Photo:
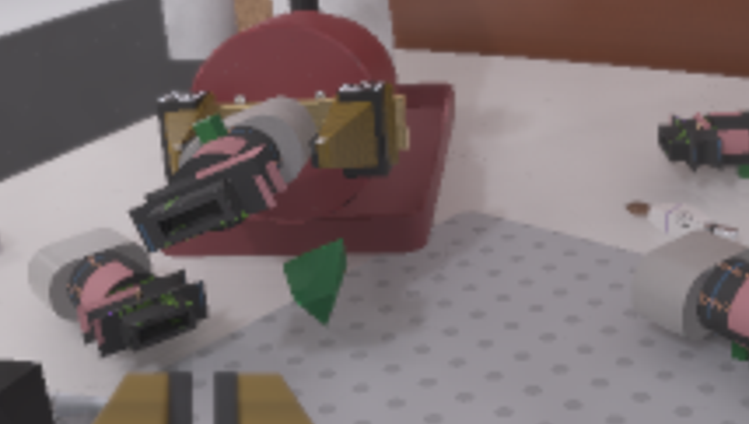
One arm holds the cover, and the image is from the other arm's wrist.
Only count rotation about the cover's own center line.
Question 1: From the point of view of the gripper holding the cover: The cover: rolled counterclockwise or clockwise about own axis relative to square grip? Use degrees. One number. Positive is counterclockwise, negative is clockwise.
-20
